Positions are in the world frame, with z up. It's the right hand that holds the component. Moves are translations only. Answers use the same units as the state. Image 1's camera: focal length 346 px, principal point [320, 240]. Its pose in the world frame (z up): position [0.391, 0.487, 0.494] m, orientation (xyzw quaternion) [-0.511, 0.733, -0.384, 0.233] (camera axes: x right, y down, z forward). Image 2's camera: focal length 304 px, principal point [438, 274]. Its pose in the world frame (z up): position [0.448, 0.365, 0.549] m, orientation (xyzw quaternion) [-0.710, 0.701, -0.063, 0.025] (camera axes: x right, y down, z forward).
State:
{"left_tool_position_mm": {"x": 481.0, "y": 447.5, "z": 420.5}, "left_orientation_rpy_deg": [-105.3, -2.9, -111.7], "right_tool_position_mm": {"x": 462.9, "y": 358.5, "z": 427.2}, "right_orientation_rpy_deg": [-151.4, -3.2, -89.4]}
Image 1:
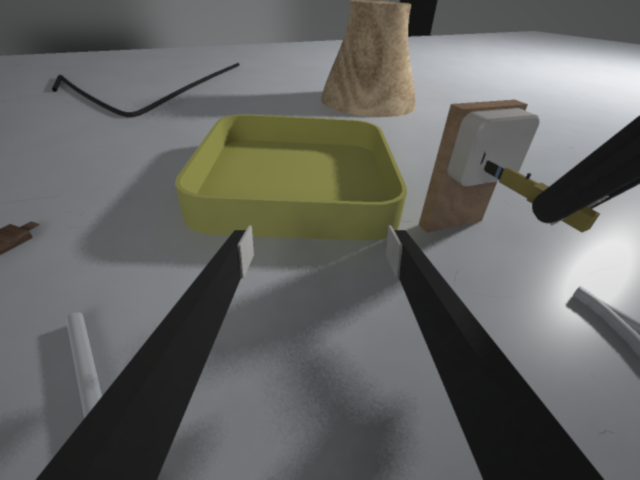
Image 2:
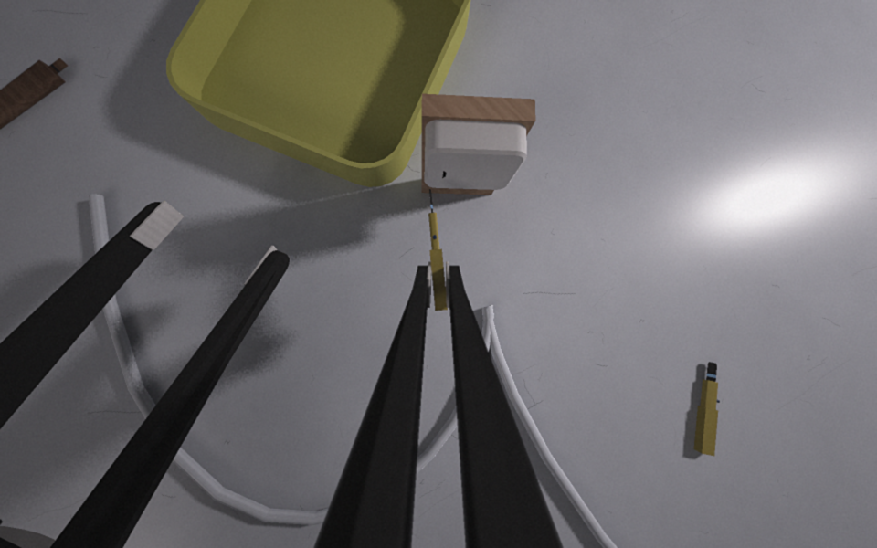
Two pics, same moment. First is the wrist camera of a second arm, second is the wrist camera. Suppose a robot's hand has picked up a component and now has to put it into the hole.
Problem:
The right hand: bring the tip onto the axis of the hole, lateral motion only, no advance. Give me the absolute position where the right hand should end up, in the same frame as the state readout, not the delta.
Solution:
{"x": 462.9, "y": 352.8, "z": 426.5}
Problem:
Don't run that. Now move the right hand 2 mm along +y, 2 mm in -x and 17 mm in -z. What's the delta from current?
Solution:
{"x": -2.0, "y": 2.0, "z": -17.0}
